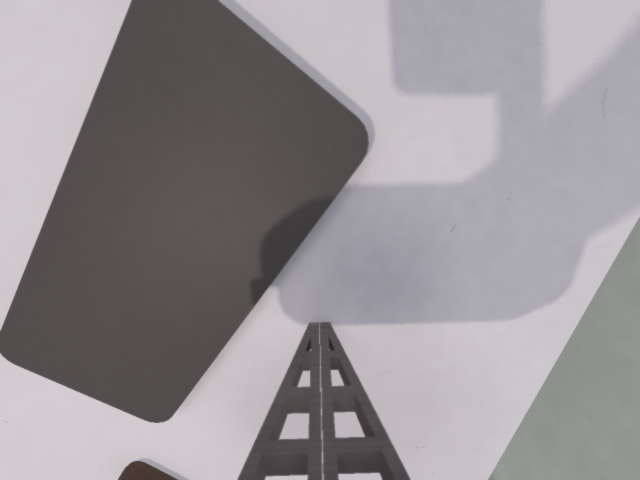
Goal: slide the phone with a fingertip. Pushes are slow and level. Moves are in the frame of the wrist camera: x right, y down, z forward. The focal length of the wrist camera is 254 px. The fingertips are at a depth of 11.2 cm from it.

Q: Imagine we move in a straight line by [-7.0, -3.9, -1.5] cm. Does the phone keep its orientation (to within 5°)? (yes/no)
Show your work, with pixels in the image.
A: The push goes from [319, 326] to [135, 238].
In the image, it goes mostly left.
The center of mass is at [167, 255].
The push's line passes through the center of mass.
Pushing left, through the center of mass, slides it with almost no turn.
Answer: yes
